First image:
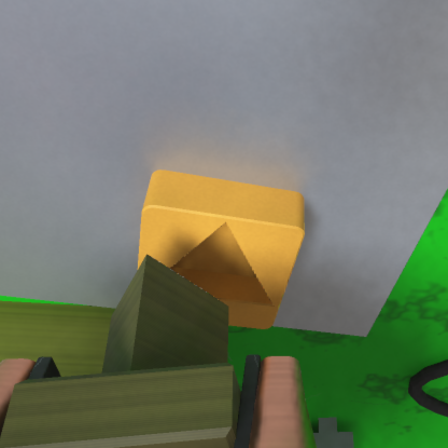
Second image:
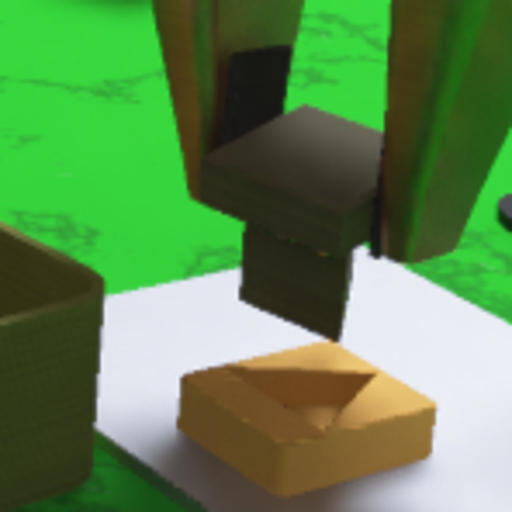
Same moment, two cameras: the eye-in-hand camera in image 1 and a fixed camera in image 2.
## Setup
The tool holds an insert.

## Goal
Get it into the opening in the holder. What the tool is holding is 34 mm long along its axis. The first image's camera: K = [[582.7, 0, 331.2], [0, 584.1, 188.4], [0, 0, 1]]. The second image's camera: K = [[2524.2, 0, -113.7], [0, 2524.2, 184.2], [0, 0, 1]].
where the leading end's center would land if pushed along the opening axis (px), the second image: (304, 362)
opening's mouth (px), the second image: (308, 389)
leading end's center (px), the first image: (163, 288)
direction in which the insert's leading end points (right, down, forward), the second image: [0.01, 0.89, 0.46]

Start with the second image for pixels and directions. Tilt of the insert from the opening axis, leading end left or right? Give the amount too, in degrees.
right, 1 degree
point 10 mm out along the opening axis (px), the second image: (313, 340)

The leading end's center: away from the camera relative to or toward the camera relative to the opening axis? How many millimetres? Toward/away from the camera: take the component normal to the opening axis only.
away, 12 mm

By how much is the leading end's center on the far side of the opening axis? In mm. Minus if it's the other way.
12
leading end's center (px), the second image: (309, 313)

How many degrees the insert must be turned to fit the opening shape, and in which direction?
16° clockwise

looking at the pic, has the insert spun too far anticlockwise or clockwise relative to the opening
anticlockwise
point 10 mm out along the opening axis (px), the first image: (209, 313)
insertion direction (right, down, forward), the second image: [-0.04, 0.93, 0.36]
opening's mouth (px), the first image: (214, 275)
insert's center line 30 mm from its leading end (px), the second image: (320, 172)

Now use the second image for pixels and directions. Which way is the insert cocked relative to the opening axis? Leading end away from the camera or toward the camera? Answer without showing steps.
away

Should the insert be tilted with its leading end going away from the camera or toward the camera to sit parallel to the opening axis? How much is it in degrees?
toward, 7 degrees
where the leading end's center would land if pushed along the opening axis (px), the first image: (172, 248)
